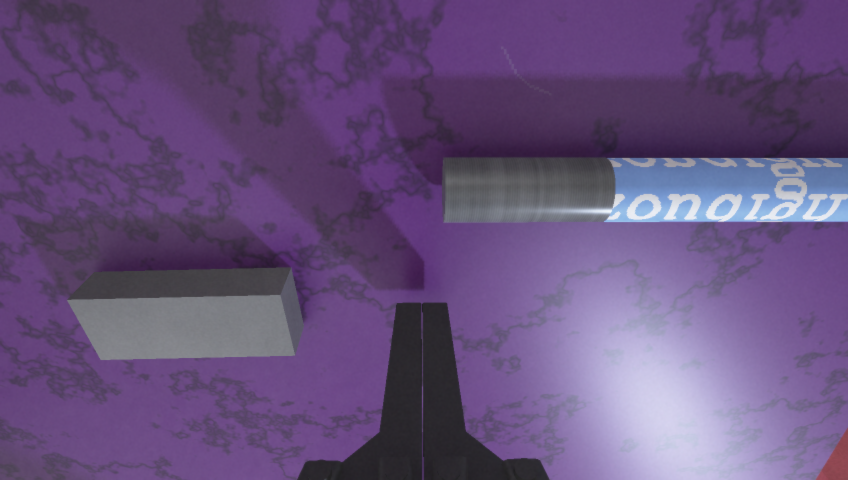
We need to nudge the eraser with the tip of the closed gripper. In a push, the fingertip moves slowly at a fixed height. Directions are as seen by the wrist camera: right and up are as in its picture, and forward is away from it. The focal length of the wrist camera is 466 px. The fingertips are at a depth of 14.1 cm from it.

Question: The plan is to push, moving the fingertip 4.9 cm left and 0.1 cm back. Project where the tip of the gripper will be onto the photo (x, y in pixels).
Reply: (257, 316)

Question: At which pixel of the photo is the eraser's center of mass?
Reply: (195, 314)

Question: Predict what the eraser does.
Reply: It slides along with almost no turn.
